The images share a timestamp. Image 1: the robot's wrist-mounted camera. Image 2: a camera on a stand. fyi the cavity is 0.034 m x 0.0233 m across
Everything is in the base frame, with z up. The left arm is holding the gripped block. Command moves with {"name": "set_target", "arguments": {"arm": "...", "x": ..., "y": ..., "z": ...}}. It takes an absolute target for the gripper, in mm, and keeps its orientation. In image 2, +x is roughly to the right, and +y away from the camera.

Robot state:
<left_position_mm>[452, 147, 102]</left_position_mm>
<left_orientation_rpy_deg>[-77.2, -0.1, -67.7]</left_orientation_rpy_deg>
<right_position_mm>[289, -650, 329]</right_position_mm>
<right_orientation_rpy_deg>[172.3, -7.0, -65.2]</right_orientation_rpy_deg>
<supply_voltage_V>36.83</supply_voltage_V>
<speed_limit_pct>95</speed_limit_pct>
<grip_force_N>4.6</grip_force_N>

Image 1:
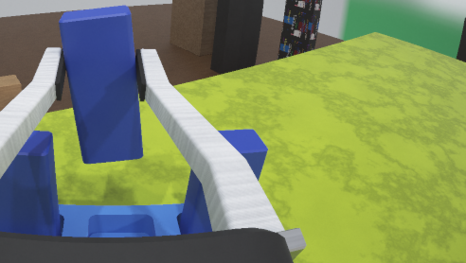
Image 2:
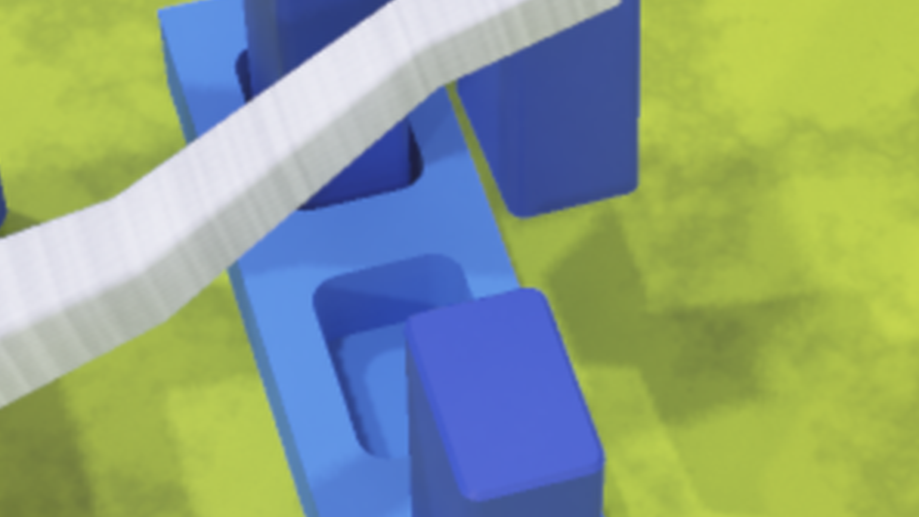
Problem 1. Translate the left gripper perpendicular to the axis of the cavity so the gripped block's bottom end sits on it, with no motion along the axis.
{"name": "set_target", "arguments": {"arm": "left", "x": 434, "y": 134, "z": 102}}
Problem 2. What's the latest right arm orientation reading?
[172.3, -7.0, -65.2]
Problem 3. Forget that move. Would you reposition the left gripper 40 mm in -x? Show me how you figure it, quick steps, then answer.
Now at [452, 147, 102]
Move by [-40, 0, 0]
x: 452 - 40 = 412
y: 147 + 0 = 147
z: 102 + 0 = 102
Answer: {"name": "set_target", "arguments": {"arm": "left", "x": 412, "y": 147, "z": 102}}
